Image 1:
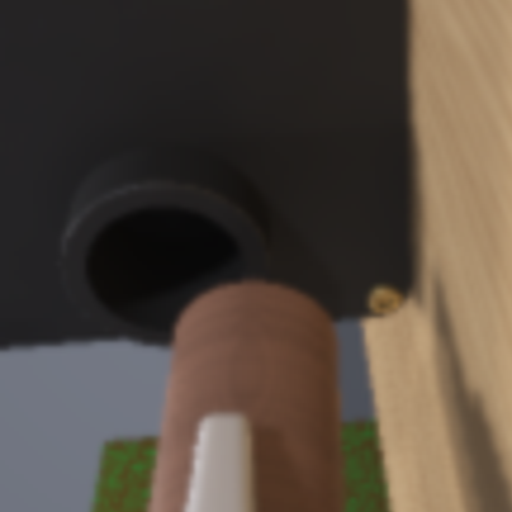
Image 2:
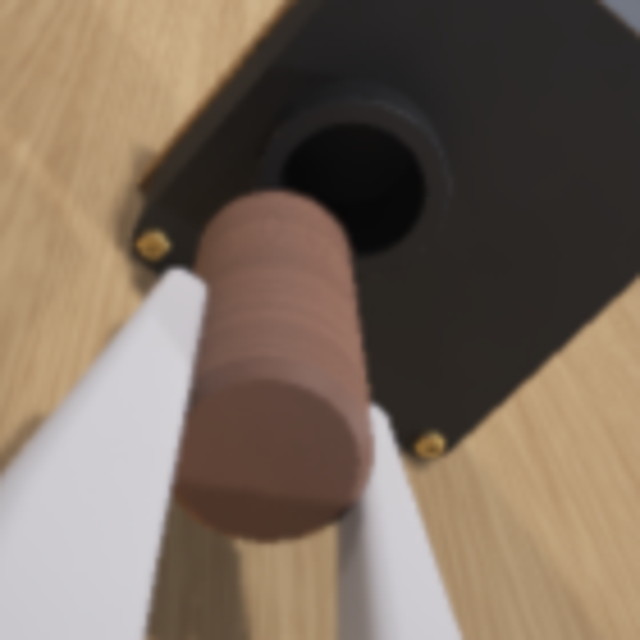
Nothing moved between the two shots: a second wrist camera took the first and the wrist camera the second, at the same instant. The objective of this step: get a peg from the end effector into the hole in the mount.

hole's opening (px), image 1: [166, 271]
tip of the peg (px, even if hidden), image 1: [256, 336]
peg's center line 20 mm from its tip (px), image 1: [251, 426]
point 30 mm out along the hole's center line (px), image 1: [154, 394]
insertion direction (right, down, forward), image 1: [0.00, -0.58, 0.81]
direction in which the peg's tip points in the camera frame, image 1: [0.05, -0.59, 0.80]
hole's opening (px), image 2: [351, 192]
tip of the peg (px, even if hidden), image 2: [273, 258]
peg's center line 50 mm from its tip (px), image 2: [267, 413]
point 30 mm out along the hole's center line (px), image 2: [357, 265]
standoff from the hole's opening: 12.3 mm
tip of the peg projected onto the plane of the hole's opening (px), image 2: [276, 229]
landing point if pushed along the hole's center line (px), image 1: [255, 290]
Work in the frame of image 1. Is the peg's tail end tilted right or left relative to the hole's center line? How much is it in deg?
left, 3°
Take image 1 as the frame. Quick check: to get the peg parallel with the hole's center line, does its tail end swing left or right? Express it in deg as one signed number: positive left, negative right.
-3
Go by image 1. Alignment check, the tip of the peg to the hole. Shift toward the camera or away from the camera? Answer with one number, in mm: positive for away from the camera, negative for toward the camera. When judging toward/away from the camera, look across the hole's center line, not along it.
-3.6
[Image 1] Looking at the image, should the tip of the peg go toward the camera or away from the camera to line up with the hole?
toward
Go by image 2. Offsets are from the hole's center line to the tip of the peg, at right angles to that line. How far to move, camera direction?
8.0 mm toward the camera.
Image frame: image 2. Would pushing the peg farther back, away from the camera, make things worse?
Yes
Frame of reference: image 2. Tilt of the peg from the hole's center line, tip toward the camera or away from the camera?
away
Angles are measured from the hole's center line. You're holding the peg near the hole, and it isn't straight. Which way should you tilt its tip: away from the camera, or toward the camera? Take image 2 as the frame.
toward
